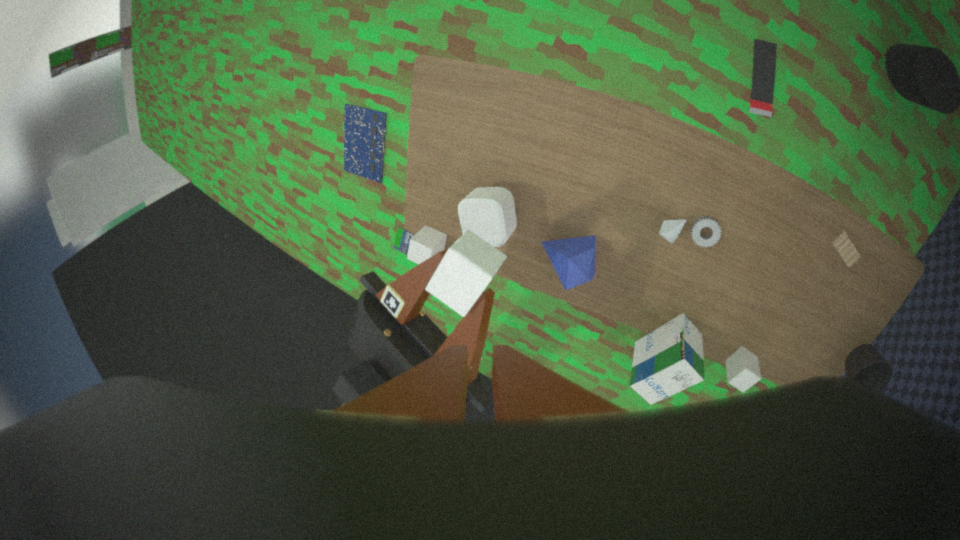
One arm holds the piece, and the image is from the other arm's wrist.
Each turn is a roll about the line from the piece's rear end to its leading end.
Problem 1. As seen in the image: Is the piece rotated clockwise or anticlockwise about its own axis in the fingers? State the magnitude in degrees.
15 degrees anticlockwise

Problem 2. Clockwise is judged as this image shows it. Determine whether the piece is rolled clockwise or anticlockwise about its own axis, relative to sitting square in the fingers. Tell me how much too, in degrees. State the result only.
15 degrees anticlockwise
